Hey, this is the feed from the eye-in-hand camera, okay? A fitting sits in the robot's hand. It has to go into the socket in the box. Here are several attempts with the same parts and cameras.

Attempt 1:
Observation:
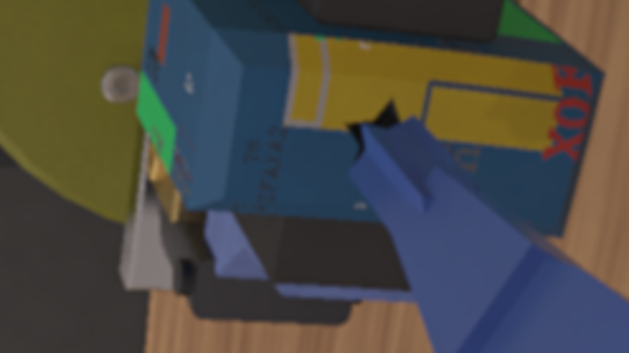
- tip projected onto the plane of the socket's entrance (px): (353, 110)

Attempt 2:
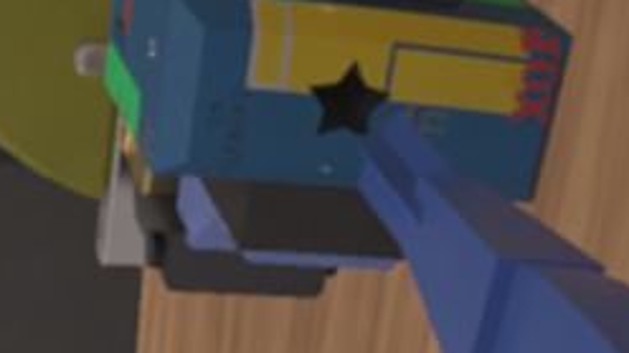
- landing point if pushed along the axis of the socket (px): (348, 103)

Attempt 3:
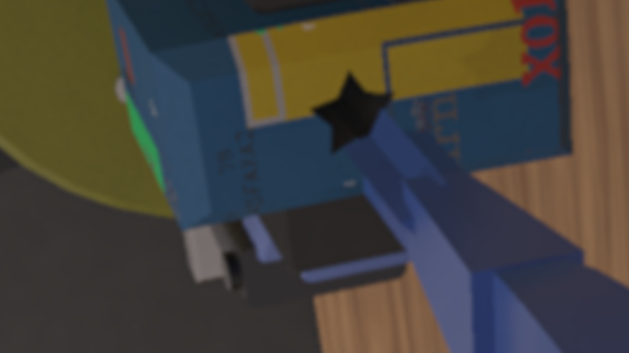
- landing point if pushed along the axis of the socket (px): (354, 113)
